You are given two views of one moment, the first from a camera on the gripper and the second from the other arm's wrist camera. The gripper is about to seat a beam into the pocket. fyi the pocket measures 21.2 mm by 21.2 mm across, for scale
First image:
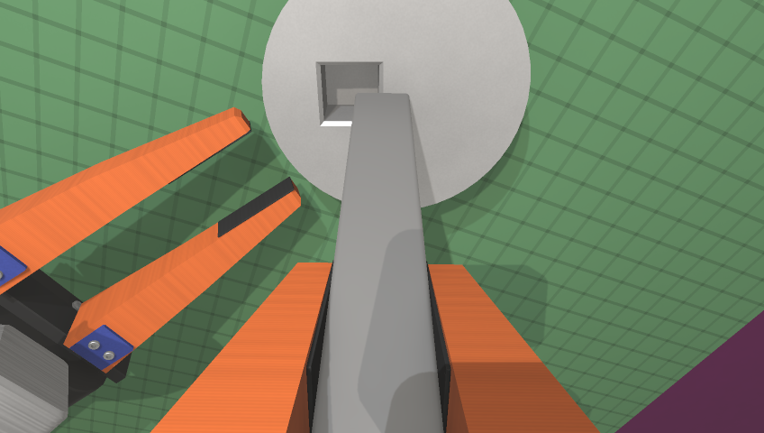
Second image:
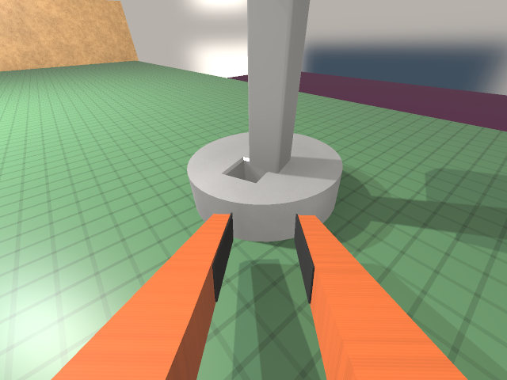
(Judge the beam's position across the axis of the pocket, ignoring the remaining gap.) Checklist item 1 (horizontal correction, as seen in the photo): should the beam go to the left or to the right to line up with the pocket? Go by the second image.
Left

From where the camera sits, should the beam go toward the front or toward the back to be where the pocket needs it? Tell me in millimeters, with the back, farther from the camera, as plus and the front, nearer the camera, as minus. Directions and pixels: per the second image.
-6.0 mm

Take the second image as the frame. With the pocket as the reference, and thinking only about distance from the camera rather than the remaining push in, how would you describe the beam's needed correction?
Closer to the camera

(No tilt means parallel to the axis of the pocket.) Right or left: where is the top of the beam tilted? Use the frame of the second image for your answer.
right

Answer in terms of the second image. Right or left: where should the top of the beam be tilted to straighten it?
left

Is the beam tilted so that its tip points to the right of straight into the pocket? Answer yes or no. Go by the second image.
no

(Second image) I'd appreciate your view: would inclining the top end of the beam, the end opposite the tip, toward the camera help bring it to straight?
No

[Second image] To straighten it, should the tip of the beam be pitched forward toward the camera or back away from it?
The tip should be pitched forward toward the camera.
